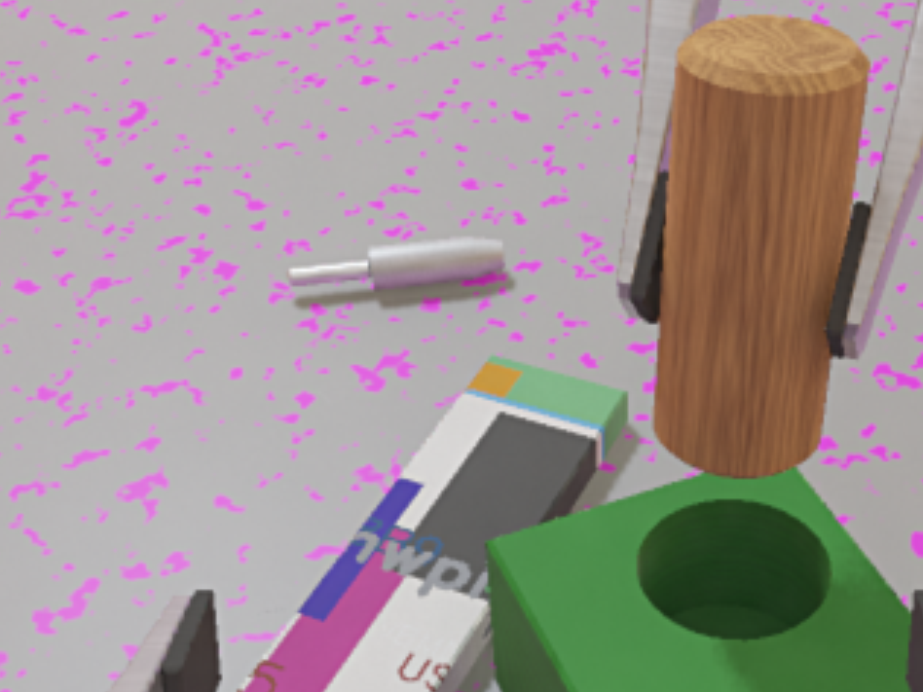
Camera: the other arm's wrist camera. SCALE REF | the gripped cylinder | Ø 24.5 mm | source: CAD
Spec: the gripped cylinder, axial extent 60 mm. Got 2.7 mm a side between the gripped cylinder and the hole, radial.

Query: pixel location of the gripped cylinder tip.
(735, 437)
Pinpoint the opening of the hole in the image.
(733, 566)
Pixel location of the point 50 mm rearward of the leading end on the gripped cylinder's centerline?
(767, 116)
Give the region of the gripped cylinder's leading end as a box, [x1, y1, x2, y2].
[665, 399, 806, 478]
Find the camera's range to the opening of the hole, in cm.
26.1 cm
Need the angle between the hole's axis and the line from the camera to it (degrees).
44°
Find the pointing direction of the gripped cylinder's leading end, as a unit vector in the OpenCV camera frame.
[-0.02, 0.83, 0.56]
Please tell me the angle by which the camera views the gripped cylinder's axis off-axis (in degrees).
57°
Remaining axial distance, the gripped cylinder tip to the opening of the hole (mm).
23 mm
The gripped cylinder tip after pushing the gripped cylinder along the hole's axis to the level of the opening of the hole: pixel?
(728, 549)
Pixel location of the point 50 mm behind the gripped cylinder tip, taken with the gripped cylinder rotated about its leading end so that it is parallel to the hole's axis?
(754, 142)
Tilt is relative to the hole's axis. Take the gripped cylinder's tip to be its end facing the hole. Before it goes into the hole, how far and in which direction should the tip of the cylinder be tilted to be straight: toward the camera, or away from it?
8° away from the camera
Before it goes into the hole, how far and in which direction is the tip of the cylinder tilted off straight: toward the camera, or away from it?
8° toward the camera
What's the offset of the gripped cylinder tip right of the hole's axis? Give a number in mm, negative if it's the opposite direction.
-1
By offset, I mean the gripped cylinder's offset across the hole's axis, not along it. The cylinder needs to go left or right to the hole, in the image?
Right
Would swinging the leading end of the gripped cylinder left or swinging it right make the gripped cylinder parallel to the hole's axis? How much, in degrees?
Right, 2°
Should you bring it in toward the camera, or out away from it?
In toward the camera
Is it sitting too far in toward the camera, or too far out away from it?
Too far out away from it
